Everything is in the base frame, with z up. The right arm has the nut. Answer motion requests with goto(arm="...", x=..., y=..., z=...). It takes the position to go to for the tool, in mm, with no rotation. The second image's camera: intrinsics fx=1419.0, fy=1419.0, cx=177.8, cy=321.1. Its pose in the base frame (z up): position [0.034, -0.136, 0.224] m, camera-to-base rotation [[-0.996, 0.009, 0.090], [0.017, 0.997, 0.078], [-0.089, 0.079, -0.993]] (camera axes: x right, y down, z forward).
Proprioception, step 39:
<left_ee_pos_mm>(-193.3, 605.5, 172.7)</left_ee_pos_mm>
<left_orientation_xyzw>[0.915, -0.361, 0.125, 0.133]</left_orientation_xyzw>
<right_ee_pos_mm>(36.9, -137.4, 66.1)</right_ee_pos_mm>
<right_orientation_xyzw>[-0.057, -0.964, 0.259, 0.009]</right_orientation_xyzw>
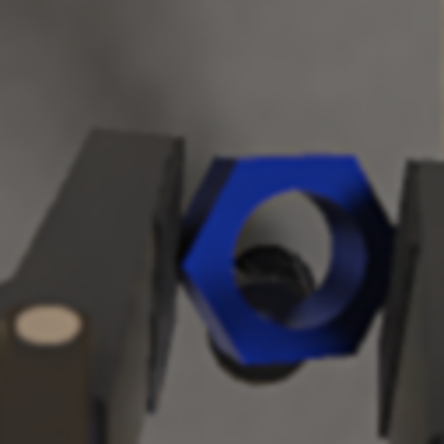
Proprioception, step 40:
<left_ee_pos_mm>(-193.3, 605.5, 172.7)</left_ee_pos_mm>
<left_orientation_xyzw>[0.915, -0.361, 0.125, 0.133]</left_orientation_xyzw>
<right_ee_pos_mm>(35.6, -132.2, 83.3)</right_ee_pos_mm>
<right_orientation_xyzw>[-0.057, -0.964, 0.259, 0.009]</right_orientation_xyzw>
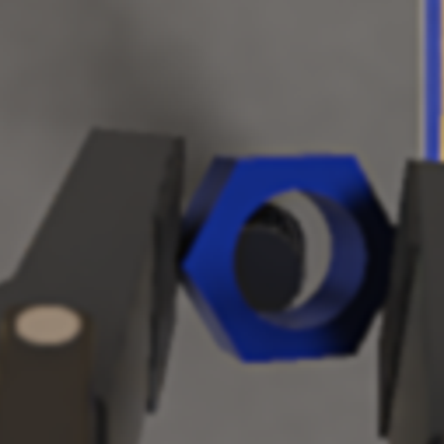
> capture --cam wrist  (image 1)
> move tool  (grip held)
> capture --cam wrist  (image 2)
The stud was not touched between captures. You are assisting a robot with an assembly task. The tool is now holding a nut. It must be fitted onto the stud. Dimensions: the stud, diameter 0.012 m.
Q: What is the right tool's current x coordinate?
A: 35.6
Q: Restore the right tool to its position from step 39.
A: goto(arm="right", x=36.9, y=-137.4, z=66.1)
